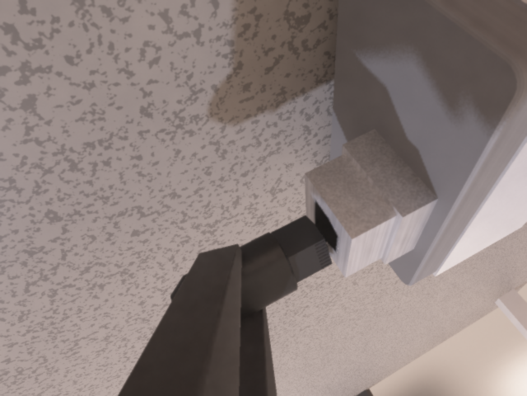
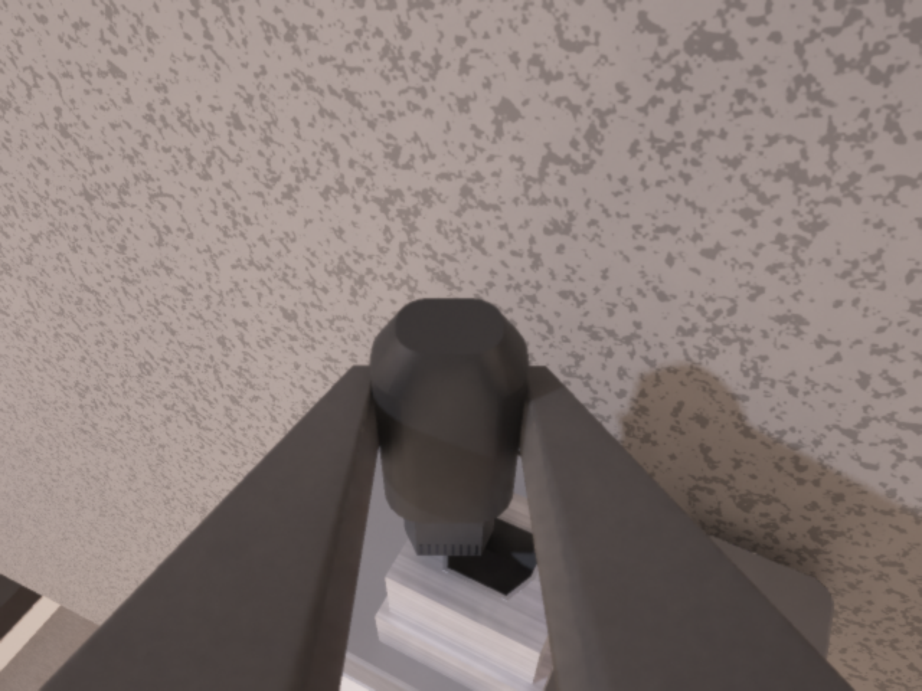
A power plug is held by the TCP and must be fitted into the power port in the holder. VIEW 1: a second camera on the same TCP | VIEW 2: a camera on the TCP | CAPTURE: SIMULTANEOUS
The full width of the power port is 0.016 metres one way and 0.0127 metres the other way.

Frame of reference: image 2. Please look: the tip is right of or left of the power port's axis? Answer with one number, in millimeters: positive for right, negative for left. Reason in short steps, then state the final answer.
Tip at x=449, y=523, power port at x=491, y=550
Gap along the axis ≈ 1.8 mm
Pushed straight in, it lands at x=449, y=528
Its miss has a component of 43.9 px left
Scale that way ≈ 5.64 px/mm
Offset = 43.9 / 5.64 = 7.8 mm
So: -7.8

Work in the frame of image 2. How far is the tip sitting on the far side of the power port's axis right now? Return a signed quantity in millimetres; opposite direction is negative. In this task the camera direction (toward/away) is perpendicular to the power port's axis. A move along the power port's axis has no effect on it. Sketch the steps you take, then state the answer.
Image 2: tip at x=449, y=523, power port at x=491, y=550
Image 1: tip at x=319, y=241, power port at x=325, y=227
Let g be the gap along the axis, d the offset away from image 2's camera, and s the offset to the right in image 2
s ≈ -7.8 mm
In image 2 it looks 3.8 mm out along the axis: 0.46 g + 0.89 d + 0.06 s = 3.8
In image 1 it looks 3.8 mm out along the axis: 0.97 g + 0.19 d - 0.18 s = 3.8
Solving: g = 1.7 mm, d = 3.9 mm
So: 3.9

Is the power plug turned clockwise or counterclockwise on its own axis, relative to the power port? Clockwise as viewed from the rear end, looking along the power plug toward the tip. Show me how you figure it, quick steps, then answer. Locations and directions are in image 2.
Across its tip, its midline runs from x=404, y=523 to x=493, y=523
Matched to the power port, that would run from x=410, y=506 to x=488, y=542
So it's rolled about 27° counterclockwise
So: counterclockwise
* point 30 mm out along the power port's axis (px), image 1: x=239, y=272
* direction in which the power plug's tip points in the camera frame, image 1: [0.89, -0.44, 0.16]
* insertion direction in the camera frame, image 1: [0.89, -0.44, 0.16]
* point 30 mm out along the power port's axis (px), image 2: x=501, y=452
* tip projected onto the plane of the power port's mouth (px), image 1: x=324, y=239

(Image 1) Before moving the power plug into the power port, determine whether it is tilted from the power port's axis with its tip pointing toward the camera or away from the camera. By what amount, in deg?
0°

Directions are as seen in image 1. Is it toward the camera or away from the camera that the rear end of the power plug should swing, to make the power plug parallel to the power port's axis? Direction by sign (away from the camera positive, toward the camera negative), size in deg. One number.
0
